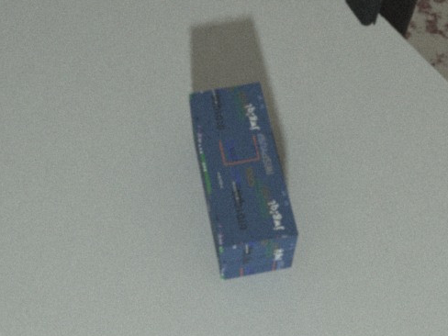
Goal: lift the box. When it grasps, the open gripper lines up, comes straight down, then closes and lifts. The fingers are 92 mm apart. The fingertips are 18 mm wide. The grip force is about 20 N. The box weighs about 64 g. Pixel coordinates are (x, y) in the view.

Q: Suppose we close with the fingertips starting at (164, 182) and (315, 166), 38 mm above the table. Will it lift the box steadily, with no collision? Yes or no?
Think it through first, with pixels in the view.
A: Way in: clear.
The fingers overlap it by 18 mm from their tips.
Width at the pads: 45 mm
Once gripped, the pads press on it about 5° from head-on.
Weight: about 64 g
Center of mass: (240, 181), 1 mm horizontally from the middle of where it's gripped
The pads can hold that.
Answer: Yes
